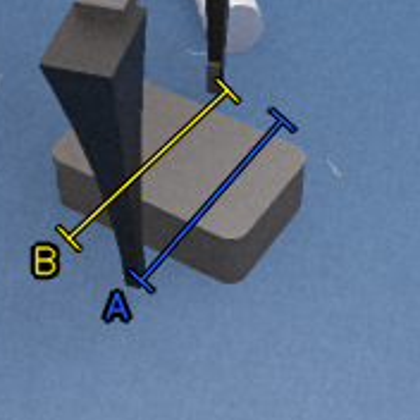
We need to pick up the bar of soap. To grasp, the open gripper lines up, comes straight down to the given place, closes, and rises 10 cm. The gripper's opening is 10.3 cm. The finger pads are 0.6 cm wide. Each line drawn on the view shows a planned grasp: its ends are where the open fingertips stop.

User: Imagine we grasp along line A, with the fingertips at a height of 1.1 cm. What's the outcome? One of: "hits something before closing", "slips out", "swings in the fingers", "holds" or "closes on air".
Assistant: holds
